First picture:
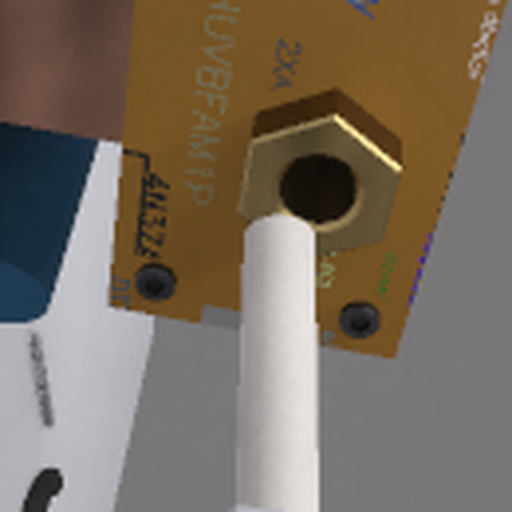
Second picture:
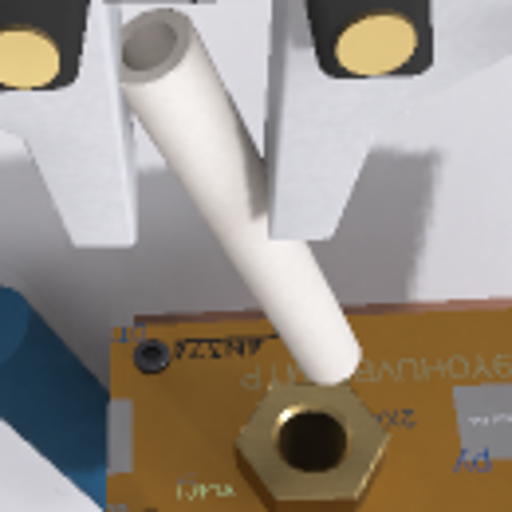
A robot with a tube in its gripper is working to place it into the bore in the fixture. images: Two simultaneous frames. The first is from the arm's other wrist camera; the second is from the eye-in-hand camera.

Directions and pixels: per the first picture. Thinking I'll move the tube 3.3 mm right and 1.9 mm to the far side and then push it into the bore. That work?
No. Swing the tube's tail end 5° left and 18° to the near side, pivoting on its tip. Then make that move, and push it straight in.
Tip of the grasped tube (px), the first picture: (279, 237)
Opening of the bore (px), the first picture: (318, 194)
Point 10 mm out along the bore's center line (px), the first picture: (312, 248)
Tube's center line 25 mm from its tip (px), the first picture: (277, 482)
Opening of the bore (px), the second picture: (312, 437)
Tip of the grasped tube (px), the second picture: (329, 356)
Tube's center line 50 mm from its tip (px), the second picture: (153, 54)
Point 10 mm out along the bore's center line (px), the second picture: (316, 392)
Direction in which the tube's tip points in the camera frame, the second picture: [0.38, 0.35, 0.86]
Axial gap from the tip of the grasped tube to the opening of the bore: 11.8 mm
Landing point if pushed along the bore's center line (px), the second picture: (324, 411)
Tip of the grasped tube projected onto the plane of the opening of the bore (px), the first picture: (288, 174)
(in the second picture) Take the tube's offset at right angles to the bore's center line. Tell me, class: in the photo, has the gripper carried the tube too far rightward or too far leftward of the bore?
It has carried it too far rightward.
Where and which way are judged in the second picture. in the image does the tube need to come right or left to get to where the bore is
left
